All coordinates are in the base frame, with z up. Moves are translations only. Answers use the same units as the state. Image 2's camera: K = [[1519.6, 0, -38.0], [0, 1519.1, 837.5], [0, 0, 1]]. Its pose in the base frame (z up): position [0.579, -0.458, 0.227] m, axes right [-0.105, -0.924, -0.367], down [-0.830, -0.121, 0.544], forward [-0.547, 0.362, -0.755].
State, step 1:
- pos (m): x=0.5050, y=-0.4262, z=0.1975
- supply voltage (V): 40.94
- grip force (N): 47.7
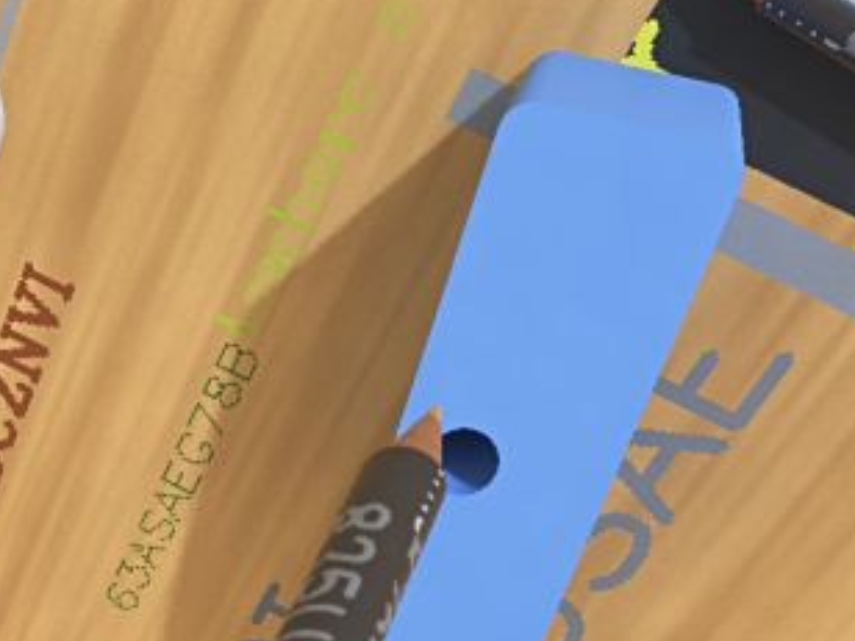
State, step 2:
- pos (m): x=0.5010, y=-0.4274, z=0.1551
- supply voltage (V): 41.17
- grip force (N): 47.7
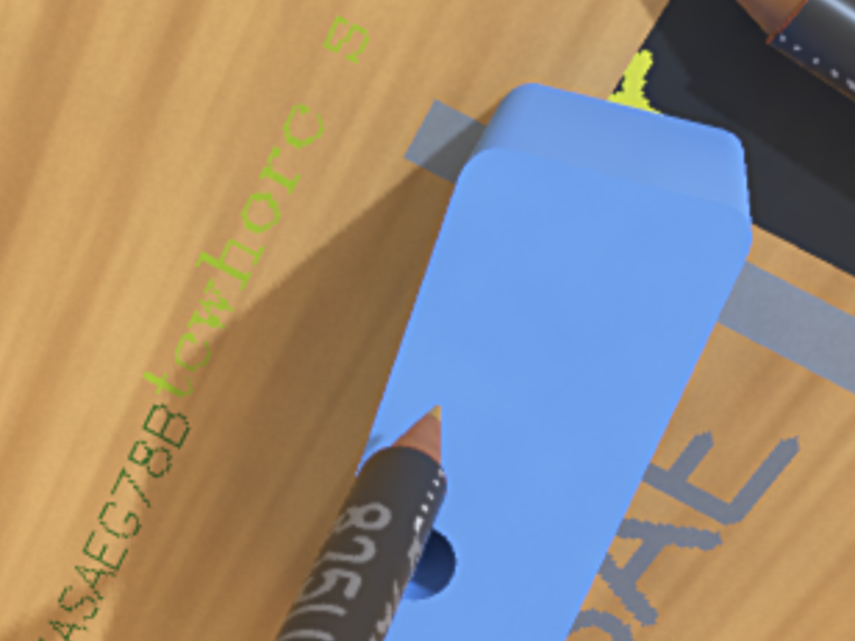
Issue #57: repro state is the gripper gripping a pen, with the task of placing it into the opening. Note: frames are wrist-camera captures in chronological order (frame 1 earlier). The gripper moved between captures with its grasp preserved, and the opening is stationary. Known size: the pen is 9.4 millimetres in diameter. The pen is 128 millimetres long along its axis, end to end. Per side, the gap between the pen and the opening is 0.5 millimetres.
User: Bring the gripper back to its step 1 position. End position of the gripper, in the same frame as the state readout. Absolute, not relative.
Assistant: x=0.5050, y=-0.4262, z=0.1975

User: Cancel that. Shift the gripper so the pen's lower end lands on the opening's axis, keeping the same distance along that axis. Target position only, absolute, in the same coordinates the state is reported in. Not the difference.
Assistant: x=0.4789, y=-0.4250, z=0.1551
